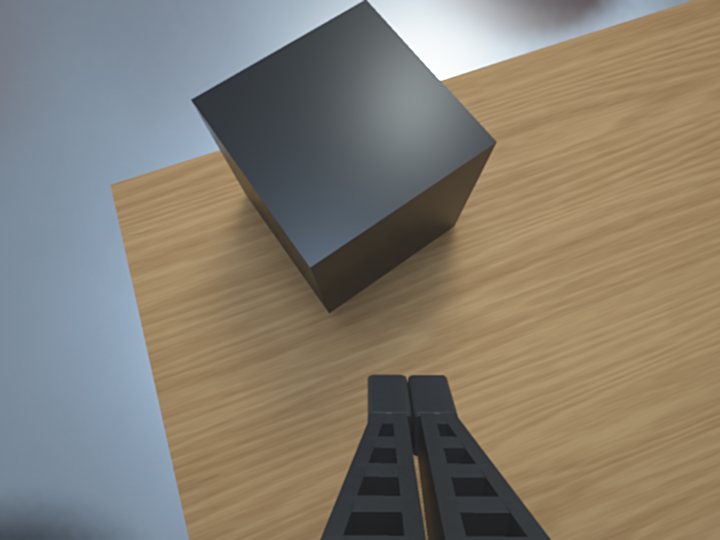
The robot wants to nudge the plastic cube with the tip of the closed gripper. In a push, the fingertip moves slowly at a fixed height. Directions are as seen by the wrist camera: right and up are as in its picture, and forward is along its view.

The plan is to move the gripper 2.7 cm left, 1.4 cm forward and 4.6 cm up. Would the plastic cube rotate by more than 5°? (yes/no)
yes

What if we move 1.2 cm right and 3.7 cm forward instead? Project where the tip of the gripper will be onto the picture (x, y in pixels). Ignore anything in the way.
[430, 363]

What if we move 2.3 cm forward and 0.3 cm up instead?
[398, 362]

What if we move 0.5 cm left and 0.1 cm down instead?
[387, 396]
